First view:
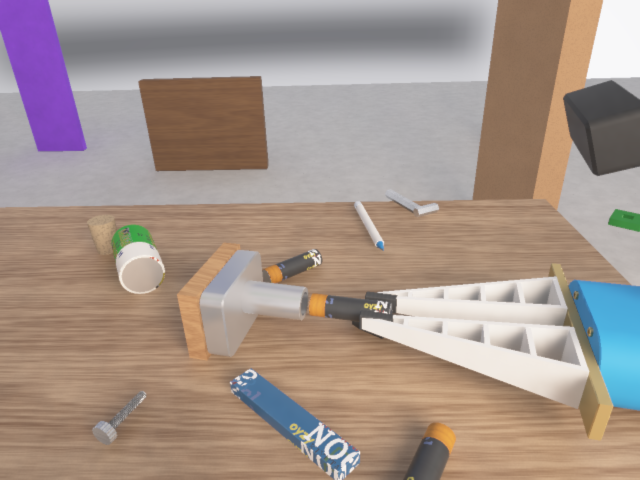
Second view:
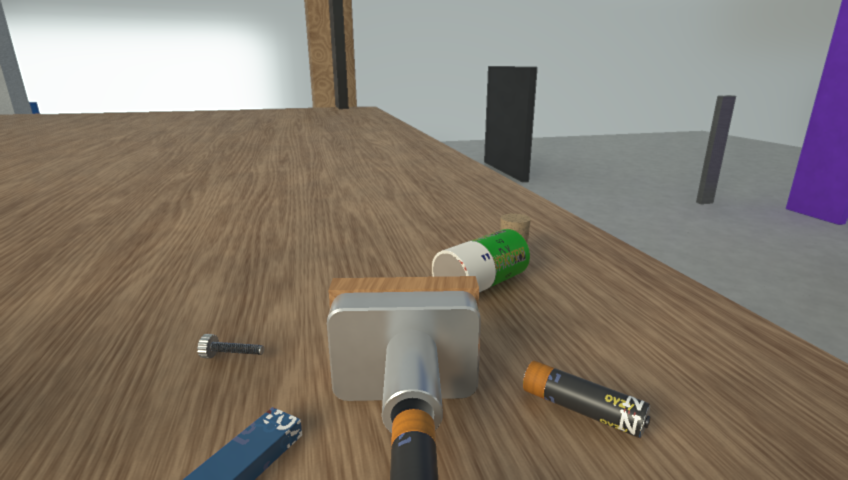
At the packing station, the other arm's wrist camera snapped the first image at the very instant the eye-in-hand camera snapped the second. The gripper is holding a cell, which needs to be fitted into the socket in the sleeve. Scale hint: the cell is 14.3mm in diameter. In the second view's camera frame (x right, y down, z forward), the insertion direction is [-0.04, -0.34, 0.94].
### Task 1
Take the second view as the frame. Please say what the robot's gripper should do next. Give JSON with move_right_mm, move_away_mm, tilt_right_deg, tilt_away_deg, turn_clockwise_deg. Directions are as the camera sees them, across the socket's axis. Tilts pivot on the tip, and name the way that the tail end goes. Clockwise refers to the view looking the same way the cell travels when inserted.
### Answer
{"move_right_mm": -0.3, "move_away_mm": 0.0, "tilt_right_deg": 0, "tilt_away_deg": 0, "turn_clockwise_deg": 0}
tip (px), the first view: (311, 304)
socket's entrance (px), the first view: (304, 303)
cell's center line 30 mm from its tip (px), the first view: (358, 310)
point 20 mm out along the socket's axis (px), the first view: (334, 307)
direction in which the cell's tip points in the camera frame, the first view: [-0.97, -0.09, 0.23]
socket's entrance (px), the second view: (412, 415)
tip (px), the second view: (413, 425)
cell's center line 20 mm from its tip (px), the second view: (414, 473)
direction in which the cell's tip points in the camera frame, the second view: [-0.04, -0.34, 0.94]
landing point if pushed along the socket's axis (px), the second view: (413, 415)
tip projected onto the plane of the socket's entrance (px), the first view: (304, 303)
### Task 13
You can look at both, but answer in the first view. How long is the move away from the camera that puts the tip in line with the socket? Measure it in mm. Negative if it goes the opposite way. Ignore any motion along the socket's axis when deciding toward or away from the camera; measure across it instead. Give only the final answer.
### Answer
-0.3
